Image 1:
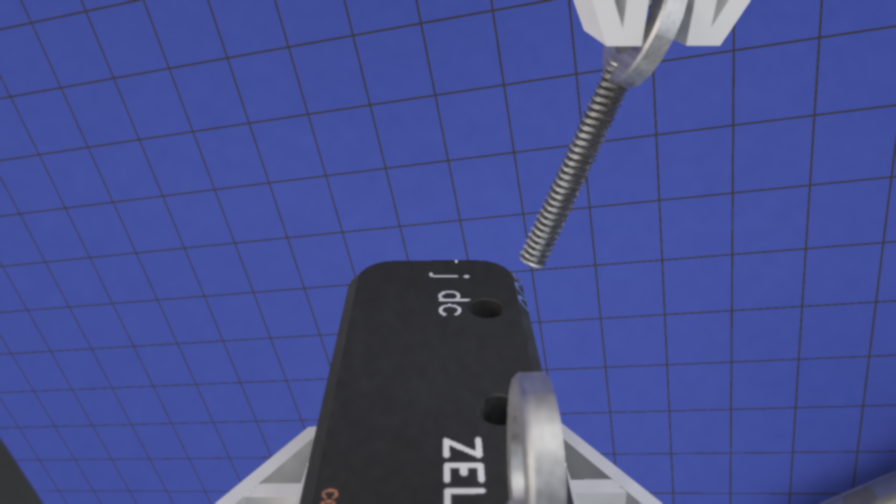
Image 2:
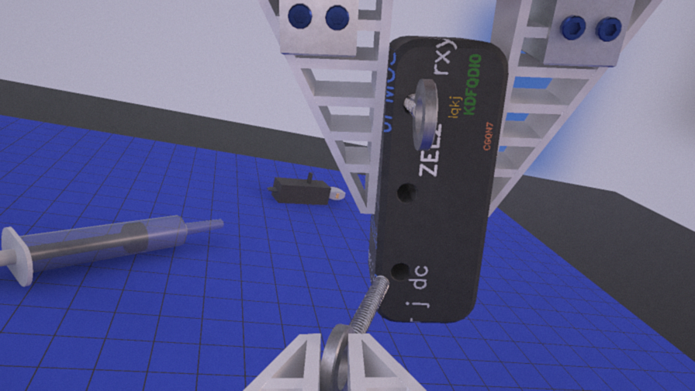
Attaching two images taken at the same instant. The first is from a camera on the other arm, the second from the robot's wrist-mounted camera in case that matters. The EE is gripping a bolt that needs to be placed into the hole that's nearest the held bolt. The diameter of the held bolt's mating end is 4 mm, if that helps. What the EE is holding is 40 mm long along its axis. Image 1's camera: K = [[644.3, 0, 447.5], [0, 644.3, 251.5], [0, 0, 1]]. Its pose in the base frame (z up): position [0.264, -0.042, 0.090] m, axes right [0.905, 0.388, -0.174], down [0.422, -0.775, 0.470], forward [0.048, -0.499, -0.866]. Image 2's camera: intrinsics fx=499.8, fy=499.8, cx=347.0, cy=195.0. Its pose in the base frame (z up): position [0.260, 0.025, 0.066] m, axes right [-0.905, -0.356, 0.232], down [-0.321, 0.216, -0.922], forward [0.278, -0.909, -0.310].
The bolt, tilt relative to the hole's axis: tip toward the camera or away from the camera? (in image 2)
Away
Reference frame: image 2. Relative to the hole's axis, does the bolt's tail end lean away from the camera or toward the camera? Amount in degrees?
Toward, 5°
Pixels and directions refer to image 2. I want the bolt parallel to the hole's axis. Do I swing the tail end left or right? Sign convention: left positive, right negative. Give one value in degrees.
-18
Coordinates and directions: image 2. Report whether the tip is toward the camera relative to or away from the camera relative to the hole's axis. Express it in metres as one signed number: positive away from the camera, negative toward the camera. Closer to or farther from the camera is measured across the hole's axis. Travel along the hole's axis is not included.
-0.003
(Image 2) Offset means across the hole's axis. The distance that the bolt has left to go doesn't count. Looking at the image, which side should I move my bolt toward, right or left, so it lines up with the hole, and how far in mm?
Right, 5 mm
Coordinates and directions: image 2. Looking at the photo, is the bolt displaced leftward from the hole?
Yes
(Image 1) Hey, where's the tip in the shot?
[531, 261]
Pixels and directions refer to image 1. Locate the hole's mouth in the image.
[486, 307]
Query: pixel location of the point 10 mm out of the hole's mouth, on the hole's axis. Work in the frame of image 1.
[488, 247]
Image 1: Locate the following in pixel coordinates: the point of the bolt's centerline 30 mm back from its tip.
[630, 49]
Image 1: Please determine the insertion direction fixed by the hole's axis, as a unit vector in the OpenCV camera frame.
[0.00, 0.88, 0.47]
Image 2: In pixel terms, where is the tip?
[381, 282]
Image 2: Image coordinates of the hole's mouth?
[400, 272]
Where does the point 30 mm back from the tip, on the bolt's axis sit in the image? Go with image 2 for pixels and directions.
[343, 355]
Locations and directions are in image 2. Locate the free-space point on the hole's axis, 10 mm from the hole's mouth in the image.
[405, 292]
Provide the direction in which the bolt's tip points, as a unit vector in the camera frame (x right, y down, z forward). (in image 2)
[0.30, -0.30, 0.91]
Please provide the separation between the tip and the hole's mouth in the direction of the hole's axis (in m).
0.009 m
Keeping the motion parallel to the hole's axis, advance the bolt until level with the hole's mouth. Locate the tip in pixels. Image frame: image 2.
[378, 265]
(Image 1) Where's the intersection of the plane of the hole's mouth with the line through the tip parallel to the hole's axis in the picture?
[527, 313]
